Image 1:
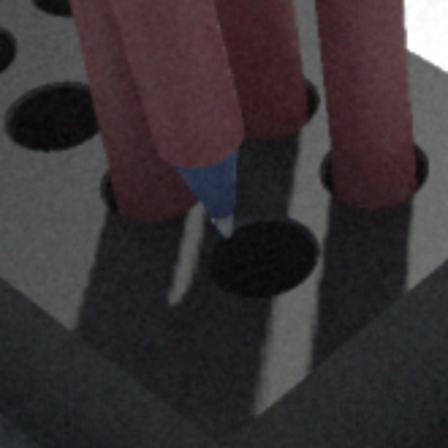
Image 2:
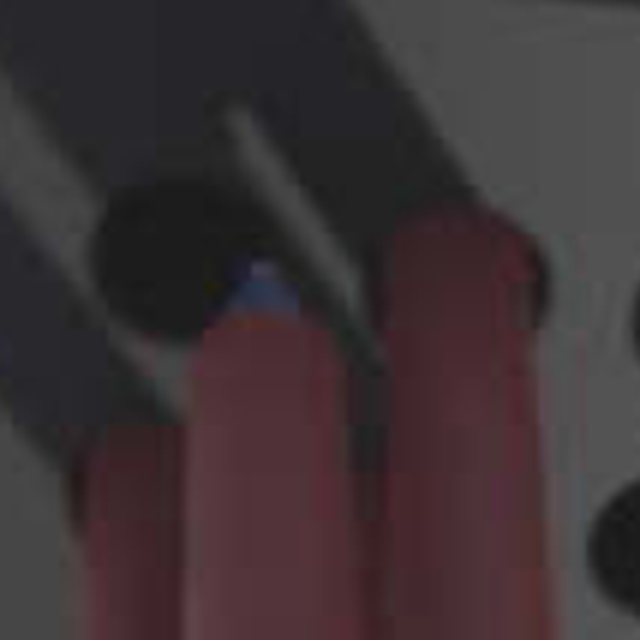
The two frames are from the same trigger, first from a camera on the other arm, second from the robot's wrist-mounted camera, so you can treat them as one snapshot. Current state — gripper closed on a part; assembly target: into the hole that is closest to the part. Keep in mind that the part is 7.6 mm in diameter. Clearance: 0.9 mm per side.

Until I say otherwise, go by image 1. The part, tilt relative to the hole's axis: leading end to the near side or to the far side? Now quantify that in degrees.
far side, 2°

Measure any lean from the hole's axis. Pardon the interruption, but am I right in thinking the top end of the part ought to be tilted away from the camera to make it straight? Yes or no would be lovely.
Yes

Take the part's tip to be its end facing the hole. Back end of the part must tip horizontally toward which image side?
Right

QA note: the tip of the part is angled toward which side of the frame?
Right

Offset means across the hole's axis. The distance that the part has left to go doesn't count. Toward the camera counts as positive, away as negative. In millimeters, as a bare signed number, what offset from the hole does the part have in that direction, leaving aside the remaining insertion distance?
-3.2

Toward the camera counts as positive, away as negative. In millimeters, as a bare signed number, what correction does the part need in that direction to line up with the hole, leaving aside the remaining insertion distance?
3.2

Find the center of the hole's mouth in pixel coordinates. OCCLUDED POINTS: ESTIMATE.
[262, 255]

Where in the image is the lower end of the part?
[227, 233]

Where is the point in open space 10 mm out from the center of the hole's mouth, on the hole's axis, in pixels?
[249, 172]

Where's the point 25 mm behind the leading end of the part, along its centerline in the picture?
[168, 21]

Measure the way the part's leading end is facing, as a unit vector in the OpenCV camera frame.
[0.09, 0.67, 0.74]

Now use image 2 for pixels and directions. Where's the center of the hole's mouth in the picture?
[182, 263]

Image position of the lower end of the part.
[263, 269]

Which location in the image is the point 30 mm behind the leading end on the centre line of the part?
[270, 555]

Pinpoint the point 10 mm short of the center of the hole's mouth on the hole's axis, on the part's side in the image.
[178, 365]

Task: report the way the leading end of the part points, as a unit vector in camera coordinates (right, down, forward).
[-0.02, -0.61, 0.79]

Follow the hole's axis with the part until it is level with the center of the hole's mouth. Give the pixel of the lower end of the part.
[263, 267]

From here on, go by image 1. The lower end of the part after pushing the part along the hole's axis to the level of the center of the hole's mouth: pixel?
[227, 235]

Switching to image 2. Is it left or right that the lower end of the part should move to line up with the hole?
left

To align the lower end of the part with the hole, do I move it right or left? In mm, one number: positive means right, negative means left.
-4.2

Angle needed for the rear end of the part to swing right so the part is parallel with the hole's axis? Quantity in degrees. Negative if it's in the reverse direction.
-1

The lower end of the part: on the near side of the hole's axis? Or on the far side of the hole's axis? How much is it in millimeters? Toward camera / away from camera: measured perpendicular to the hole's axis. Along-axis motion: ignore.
far side, 0.1 mm

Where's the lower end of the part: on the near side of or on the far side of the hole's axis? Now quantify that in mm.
far side, 0.1 mm
